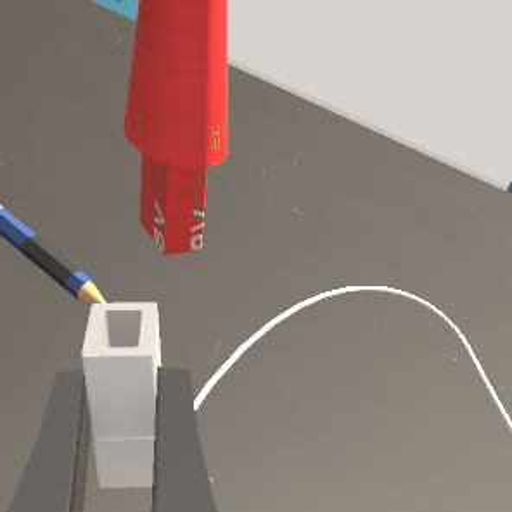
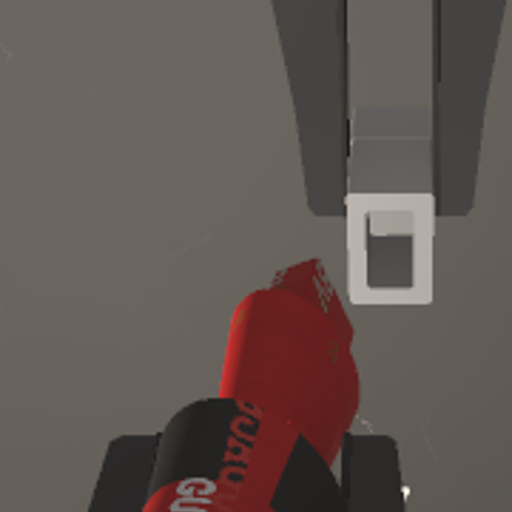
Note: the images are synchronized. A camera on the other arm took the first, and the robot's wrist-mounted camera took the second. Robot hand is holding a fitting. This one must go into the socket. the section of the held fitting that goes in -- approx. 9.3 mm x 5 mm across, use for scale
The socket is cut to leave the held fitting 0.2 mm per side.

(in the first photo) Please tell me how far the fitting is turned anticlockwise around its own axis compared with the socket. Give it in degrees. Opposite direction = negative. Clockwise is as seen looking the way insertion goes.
22

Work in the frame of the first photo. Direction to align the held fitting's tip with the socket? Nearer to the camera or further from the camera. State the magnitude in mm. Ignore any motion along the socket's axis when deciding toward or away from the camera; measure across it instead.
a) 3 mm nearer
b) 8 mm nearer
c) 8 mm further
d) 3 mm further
d

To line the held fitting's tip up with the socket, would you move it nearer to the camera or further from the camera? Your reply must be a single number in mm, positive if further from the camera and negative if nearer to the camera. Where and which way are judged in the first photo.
3

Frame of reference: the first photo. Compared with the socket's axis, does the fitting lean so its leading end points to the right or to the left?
left

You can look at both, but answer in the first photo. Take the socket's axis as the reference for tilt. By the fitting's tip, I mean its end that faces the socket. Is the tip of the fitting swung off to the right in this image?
No.

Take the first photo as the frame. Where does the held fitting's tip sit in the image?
(169, 236)

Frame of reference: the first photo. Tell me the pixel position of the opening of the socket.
(121, 328)

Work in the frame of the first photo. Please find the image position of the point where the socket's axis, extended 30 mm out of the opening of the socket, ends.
(100, 111)

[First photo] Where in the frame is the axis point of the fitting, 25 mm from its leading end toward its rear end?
(181, 28)

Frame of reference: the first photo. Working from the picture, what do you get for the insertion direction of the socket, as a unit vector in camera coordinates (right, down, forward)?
[0.02, 0.79, 0.61]

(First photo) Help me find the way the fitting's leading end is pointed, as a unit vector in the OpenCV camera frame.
[-0.08, 0.78, 0.62]

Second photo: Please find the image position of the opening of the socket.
(390, 250)

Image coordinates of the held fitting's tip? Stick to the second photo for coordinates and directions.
(315, 301)

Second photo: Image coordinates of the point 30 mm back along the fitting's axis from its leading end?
(263, 469)

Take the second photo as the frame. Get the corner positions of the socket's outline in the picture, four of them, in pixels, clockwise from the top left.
(365, 210), (414, 210), (414, 288), (367, 288)

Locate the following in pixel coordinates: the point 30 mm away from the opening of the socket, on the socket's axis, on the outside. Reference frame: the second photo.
(387, 400)

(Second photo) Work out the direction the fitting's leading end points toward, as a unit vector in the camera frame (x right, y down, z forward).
[0.11, -0.61, 0.79]

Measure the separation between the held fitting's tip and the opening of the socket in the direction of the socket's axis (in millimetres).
15 mm

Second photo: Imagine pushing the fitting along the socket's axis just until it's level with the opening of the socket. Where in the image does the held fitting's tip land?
(322, 233)

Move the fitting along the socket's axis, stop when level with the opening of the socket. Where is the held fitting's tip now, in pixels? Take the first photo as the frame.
(174, 335)
